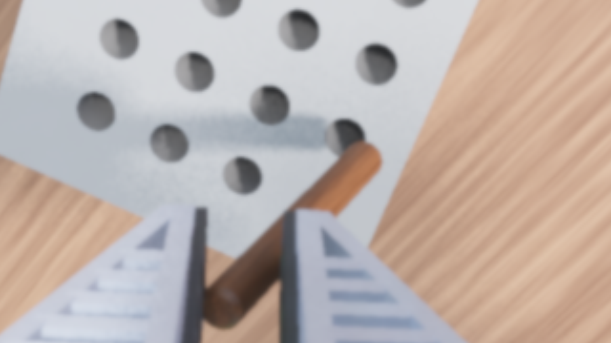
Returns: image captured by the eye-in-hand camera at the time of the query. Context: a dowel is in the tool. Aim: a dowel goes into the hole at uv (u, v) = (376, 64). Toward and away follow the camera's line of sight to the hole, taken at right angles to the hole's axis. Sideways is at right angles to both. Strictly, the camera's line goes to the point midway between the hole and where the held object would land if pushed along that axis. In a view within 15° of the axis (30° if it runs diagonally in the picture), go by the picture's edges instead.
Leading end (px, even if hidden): [365, 158]
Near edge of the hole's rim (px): [386, 45]
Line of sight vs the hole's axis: 18.3 degrees
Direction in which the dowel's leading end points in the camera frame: [0.36, -0.44, 0.82]
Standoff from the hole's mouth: 9.6 mm
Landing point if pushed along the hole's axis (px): [378, 132]
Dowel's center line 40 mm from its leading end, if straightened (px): [299, 293]
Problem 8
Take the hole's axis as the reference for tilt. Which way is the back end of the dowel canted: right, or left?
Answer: It's canted left.
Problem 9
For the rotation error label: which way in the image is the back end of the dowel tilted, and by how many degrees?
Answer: Left, 7.7°
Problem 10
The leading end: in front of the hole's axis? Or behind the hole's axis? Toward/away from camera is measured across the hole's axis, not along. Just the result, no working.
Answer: Behind
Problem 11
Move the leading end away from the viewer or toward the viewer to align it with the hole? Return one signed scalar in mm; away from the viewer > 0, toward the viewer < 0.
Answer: -7.8
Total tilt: 8.5 degrees
